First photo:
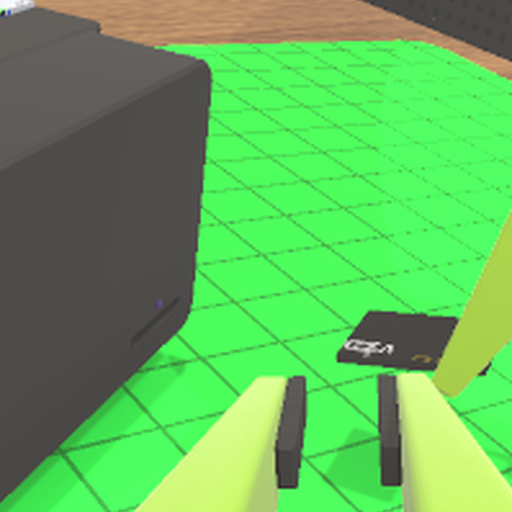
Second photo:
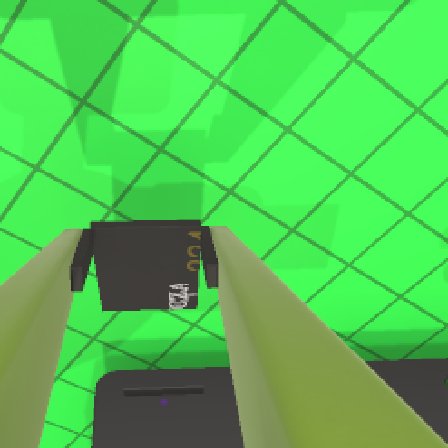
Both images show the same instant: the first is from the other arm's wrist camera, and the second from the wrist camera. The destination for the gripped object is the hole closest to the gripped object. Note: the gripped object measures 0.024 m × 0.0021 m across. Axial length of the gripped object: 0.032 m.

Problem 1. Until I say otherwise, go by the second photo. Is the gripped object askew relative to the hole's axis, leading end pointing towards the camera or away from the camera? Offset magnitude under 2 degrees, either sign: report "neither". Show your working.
If it were straight, the gripped object would be seen about 46° from end-on
It's seen about 34° from end-on
Its tail end leans 46 - 34 = 12° towards the camera, so its leading end points away from the camera
Answer: away
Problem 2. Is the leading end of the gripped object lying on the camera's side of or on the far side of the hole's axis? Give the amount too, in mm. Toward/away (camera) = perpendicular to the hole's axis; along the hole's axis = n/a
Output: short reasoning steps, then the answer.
The second photo: leading end at (149, 307), hole at (163, 391)
The first photo: leading end at (352, 335), hole at (156, 321)
Let g be the gap along the axis, d the offset away from the second photo's camera, and s the offset to the right in the second photo
s ≈ -3.1 mm
In the second photo it looks 20.9 mm out along the axis: 0.62 g + 0.78 d + 0.01 s = 20.9
In the first photo it looks 41.0 mm out along the axis: 0.93 g + 0.19 d - 0.3 s = 41.0
Solving: g = 44.9 mm, d = -8.9 mm
Answer: camera's side, 8.9 mm
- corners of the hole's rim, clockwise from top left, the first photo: (132, 339), (180, 295), (179, 304), (131, 348)
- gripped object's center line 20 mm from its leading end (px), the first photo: (441, 343)
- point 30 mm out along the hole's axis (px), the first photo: (280, 357)
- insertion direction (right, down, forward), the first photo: [-0.95, -0.28, 0.15]
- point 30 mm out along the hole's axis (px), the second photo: (161, 322)
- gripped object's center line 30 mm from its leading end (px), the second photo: (145, 229)
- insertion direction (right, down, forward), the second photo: [0.01, 0.79, 0.61]
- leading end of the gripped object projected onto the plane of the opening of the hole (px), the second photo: (154, 415)
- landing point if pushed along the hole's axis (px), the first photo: (165, 281)
